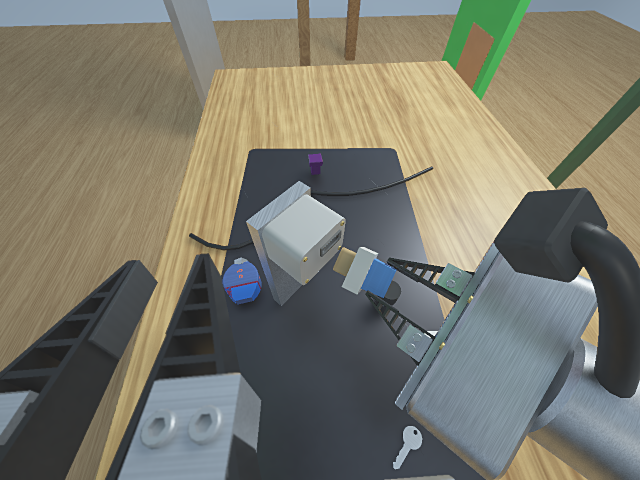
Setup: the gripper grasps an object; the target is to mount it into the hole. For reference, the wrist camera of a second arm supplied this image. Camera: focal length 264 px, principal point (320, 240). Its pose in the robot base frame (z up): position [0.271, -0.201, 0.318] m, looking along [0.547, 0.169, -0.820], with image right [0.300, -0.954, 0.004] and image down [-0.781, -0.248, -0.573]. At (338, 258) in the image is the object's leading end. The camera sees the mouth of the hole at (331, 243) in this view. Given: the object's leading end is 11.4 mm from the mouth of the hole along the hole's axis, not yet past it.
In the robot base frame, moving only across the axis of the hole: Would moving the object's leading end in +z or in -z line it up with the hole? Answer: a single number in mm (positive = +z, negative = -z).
4.8
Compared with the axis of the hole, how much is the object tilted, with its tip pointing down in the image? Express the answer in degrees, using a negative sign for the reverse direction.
10
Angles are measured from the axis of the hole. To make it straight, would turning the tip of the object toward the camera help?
No
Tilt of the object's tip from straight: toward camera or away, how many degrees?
Toward, 5°
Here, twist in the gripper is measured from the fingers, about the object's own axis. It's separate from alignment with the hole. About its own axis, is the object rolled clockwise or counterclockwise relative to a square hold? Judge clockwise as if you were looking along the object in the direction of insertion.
Counterclockwise
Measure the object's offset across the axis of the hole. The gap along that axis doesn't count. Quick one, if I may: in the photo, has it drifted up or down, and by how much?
Down, 7.0 mm
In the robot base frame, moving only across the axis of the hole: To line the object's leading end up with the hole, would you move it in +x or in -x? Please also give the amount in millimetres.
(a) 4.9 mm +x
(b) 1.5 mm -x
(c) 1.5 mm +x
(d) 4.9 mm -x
a
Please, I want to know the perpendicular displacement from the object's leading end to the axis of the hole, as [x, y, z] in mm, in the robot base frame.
[4.9, -2.1, 4.8]
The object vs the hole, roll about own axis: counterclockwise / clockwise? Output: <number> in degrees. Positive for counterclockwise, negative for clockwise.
38
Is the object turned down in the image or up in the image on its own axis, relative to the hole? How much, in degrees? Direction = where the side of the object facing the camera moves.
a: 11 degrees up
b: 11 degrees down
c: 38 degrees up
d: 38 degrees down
d
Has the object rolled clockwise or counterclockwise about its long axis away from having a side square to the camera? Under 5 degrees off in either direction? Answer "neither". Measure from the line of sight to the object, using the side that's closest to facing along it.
Counterclockwise
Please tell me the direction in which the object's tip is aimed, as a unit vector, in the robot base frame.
[0.21, 0.98, 0.00]
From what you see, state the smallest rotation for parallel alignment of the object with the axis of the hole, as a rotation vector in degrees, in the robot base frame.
[0, 0, -11]
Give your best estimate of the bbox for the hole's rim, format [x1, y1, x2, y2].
[323, 234, 339, 252]
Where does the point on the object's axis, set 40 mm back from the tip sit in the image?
(384, 280)
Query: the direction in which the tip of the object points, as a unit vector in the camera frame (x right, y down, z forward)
[-0.87, -0.40, 0.28]
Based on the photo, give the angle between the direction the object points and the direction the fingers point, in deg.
13 degrees
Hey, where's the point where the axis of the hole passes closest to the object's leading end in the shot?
(342, 251)
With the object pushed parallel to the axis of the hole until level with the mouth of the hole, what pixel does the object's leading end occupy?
(327, 251)
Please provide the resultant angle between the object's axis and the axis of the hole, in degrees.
11 degrees
